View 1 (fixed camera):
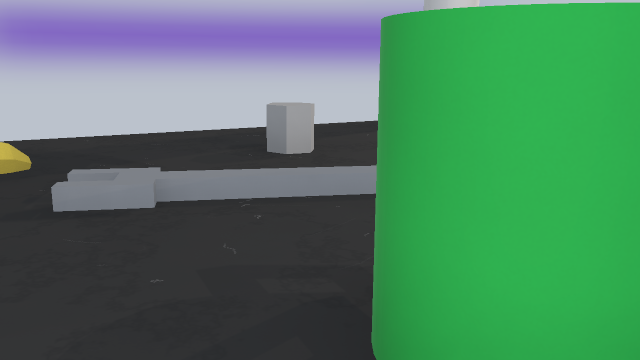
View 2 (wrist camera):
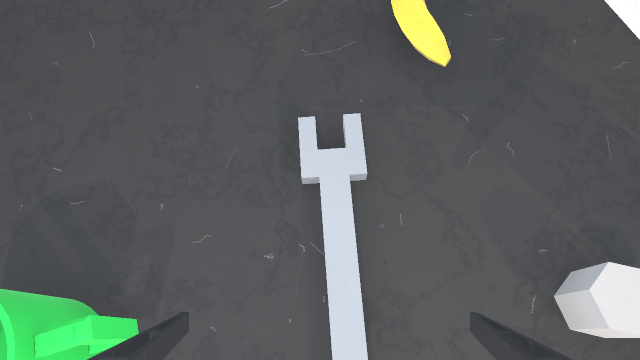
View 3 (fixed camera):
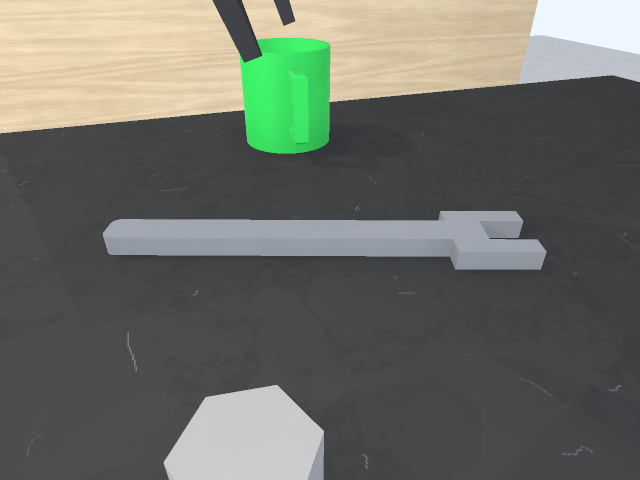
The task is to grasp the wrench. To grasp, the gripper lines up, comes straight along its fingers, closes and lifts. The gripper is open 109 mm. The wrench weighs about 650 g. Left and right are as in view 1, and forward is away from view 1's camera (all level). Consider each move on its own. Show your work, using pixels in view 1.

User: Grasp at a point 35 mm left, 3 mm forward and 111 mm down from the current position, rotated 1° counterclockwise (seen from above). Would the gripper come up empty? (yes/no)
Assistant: Open fingertips: [273, 164] and [287, 203]
Their height above the table: 8 mm
Way in: clear.
The fingers overlap it by 6 mm from their tips.
Width at the pads: 21 mm
Once gripped, the pads press on it head-on.
Weight: about 650 g
Center of mass: [277, 182]
The pads can hold that.
Answer: no

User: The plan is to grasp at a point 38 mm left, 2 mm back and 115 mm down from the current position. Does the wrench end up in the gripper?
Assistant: Open fingertips: [269, 170] and [277, 212]
Their height above the table: 4 mm
Way in: clear.
The fingers overlap it by 10 mm from their tips.
Width at the pads: 22 mm
Once gripped, the pads press on it head-on.
Weight: about 650 g
Center of mass: [277, 182]
The pads can hold that.
Answer: Yes.

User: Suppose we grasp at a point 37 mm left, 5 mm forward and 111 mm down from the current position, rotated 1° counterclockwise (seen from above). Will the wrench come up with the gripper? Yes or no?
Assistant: Open fingertips: [269, 163] and [283, 202]
Their height above the table: 8 mm
Way in: clear.
The fingers overlap it by 6 mm from their tips.
Width at the pads: 21 mm
Once gripped, the pads press on it head-on.
Weight: about 650 g
Center of mass: [277, 182]
The pads can hold that.
Answer: Yes

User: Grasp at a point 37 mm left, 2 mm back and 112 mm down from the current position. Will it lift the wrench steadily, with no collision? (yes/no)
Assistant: Open fingertips: [271, 166] and [280, 207]
Their height above the table: 7 mm
Way in: clear.
The fingers overlap it by 7 mm from their tips.
Width at the pads: 22 mm
Once gripped, the pads press on it head-on.
Weight: about 650 g
Center of mass: [277, 182]
The pads can hold that.
Answer: yes

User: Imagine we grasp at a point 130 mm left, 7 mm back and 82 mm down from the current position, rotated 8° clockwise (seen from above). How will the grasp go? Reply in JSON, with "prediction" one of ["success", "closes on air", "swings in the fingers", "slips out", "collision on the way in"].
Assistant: Open fingertips: [63, 144] and [139, 120]
Their height above the table: 38 mm
Way in: clear.
Between the pads: nothing. They close 25 mm short of it.
Answer: {"prediction": "closes on air"}
